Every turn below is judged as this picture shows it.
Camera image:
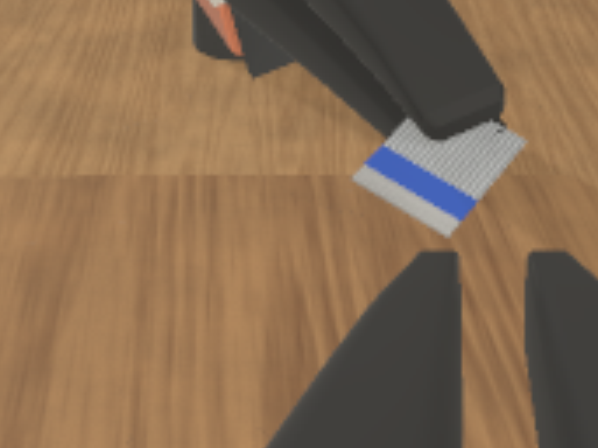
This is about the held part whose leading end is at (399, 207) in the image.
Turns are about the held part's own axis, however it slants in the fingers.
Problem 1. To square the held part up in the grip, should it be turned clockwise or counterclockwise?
Counterclockwise

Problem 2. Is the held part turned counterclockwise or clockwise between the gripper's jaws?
Clockwise
